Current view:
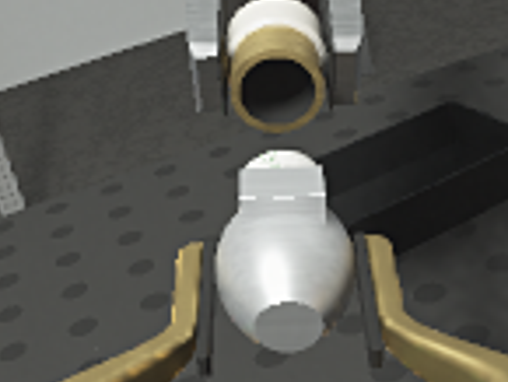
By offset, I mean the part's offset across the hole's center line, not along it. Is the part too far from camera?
Yes
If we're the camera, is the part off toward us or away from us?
away from us
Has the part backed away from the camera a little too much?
Yes
